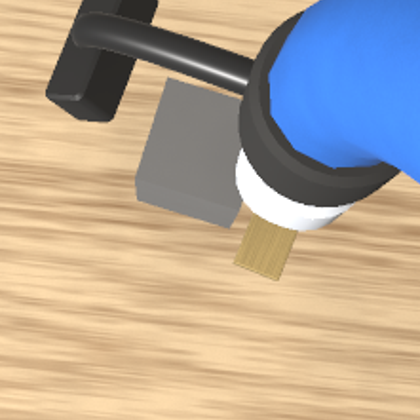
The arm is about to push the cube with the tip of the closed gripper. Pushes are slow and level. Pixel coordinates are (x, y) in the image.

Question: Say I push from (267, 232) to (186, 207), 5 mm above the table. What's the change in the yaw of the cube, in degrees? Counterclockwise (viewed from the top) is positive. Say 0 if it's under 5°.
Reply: -33
